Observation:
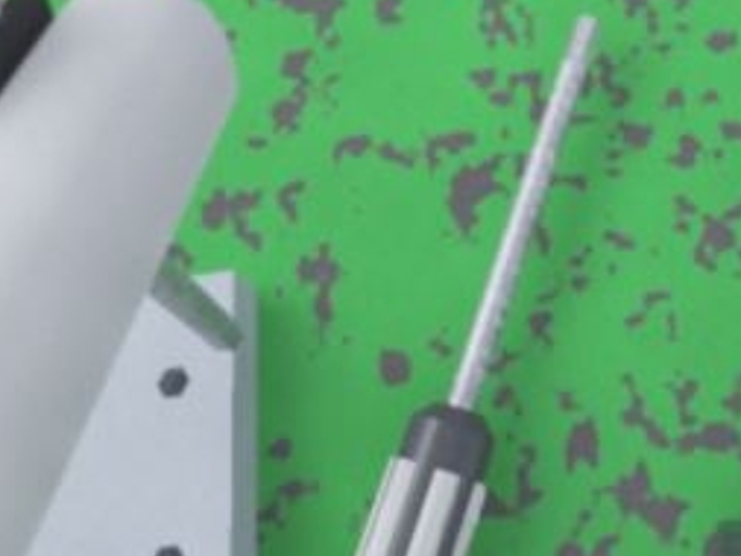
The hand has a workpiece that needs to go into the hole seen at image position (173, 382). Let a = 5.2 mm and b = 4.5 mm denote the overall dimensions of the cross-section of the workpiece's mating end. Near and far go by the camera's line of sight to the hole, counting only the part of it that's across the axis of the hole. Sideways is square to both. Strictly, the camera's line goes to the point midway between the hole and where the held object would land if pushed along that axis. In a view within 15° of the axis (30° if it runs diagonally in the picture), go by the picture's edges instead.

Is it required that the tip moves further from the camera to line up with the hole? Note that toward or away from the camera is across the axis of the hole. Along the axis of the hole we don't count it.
Yes
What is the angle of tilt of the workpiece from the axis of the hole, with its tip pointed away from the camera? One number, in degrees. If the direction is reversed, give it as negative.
+5
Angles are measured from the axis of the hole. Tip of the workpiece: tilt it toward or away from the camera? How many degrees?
Toward, 5°
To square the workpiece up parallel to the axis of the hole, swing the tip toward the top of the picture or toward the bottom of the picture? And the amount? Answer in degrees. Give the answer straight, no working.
Up, 3 degrees
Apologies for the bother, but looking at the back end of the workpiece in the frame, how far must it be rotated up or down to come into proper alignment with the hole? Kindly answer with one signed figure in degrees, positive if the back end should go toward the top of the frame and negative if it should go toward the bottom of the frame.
-3°
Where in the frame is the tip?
[228, 337]
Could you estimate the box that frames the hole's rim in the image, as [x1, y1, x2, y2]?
[157, 366, 189, 398]
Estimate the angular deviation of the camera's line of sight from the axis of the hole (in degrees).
22 degrees
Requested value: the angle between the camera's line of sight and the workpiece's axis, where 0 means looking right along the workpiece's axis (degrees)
16 degrees
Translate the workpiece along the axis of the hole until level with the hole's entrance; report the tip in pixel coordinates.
[240, 344]
